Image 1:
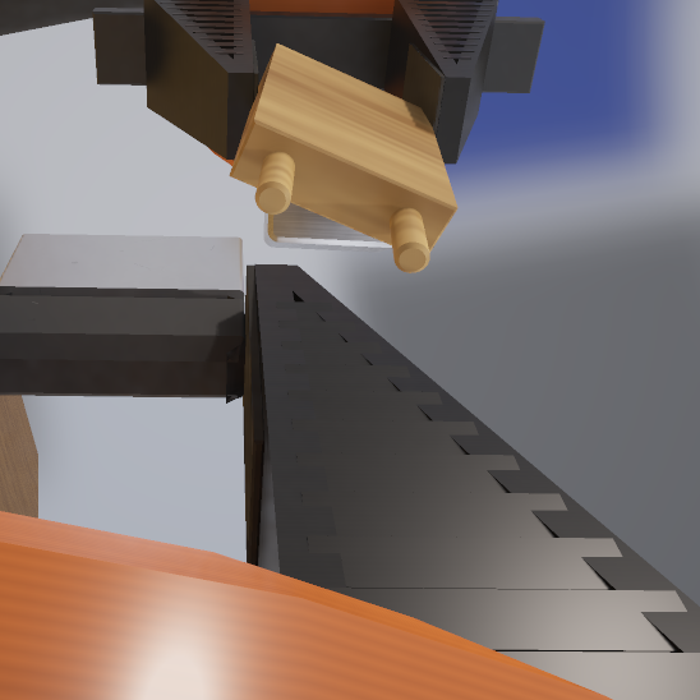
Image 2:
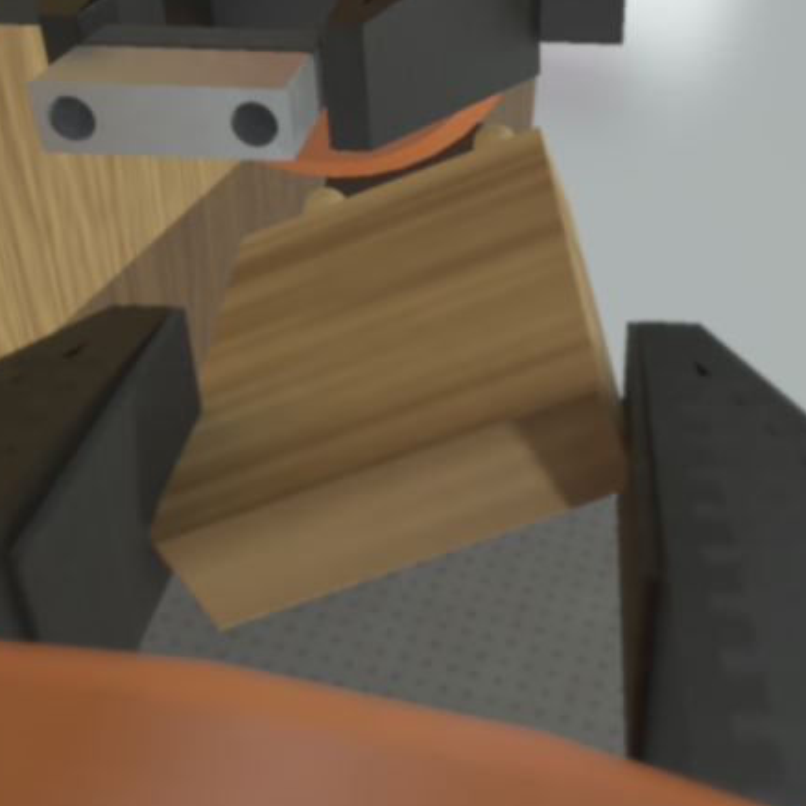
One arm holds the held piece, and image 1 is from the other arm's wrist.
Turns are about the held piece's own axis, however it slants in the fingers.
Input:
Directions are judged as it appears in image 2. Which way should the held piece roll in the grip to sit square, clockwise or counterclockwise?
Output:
clockwise

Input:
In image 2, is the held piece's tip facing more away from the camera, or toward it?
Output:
away

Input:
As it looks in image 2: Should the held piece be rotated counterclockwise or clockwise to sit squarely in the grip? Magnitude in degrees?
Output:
clockwise, 21 degrees
